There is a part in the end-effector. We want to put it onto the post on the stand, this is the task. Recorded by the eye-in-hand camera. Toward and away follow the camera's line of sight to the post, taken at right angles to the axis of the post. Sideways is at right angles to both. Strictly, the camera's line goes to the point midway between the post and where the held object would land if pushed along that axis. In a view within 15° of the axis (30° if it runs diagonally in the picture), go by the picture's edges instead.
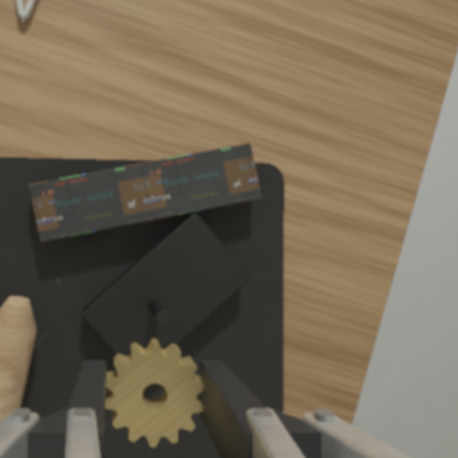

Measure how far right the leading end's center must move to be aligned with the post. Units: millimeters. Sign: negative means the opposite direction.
19.5

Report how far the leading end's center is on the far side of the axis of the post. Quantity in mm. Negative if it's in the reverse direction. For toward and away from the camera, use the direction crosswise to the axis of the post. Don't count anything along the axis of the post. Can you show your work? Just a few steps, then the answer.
Leading end at x=152, y=387, post at x=162, y=316
Gap along the axis ≈ 62.8 mm
Pushed straight on, it lands at x=133, y=340
Its miss has a component of 4.8 px farther from the camera
Scale that way ≈ 1.92 px/mm
Offset = 4.8 / 1.92 = 2.5 mm
Answer: 2.5
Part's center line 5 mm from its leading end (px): x=154, y=392
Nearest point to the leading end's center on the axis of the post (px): x=194, y=352
